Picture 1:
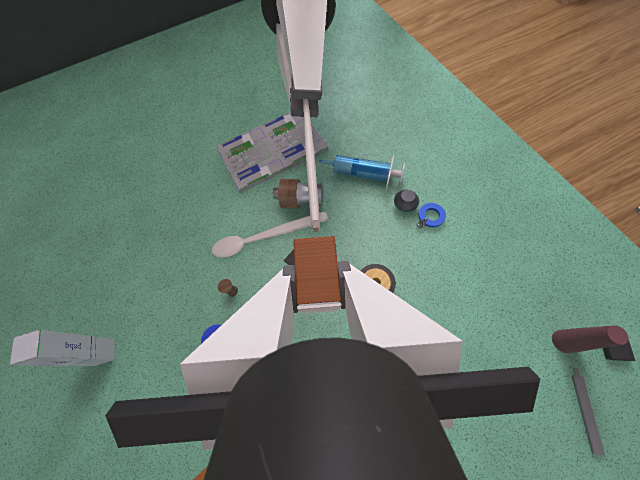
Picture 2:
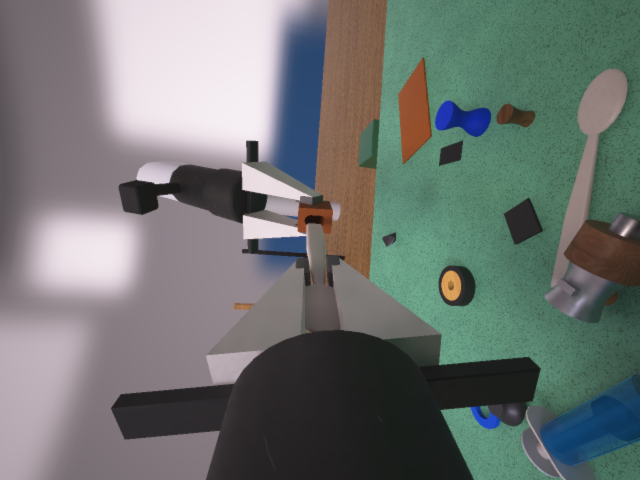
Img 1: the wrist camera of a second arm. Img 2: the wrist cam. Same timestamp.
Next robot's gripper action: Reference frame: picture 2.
It's lined up and straight, so slide it straight in.
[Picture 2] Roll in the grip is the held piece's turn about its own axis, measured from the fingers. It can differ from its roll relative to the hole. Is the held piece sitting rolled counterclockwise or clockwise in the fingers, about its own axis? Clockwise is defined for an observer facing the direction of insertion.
Clockwise
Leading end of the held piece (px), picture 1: [315, 229]
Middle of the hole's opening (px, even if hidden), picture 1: [314, 245]
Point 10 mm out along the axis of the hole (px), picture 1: [313, 229]
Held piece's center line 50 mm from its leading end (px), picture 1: [310, 159]
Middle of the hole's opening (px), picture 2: [315, 221]
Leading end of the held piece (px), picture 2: [314, 225]
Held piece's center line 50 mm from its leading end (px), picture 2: [315, 245]
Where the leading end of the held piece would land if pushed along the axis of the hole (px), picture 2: [313, 222]
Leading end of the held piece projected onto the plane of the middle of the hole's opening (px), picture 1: [317, 244]
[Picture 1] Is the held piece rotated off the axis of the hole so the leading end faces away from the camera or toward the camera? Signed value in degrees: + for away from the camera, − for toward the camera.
0
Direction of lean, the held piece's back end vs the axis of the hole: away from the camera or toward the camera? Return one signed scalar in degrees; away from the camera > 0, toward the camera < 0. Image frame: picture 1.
0
